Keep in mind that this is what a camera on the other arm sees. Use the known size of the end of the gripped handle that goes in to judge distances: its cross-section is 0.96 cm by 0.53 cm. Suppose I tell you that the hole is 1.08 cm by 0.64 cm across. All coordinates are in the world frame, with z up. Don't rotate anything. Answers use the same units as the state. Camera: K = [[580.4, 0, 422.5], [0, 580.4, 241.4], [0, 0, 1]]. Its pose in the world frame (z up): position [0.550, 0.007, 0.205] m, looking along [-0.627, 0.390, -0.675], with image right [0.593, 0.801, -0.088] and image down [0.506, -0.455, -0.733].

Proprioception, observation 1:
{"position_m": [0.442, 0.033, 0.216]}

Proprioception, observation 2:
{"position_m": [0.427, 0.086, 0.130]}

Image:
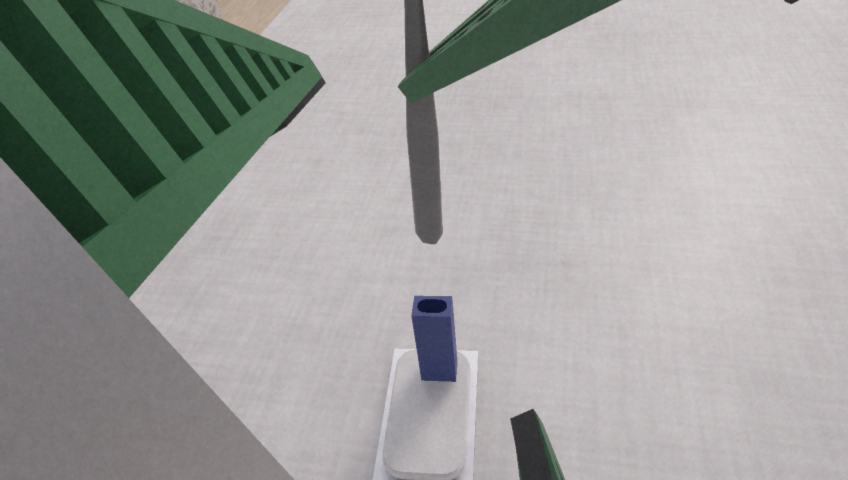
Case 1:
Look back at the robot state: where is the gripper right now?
[0.427, 0.086, 0.130]
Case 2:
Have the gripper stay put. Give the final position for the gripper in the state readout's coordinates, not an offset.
[0.427, 0.086, 0.130]
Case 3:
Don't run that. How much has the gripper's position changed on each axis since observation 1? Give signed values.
[-0.015, 0.053, -0.086]
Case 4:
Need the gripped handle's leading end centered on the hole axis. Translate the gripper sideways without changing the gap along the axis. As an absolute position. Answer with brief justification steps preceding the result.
Now at [0.427, 0.086, 0.130]
Move by [0.006, -0.006, 0.000]
x: 0.427 + 0.006 = 0.433
y: 0.086 - 0.006 = 0.080
z: 0.130 + 0.000 = 0.130
Answer: [0.433, 0.080, 0.130]
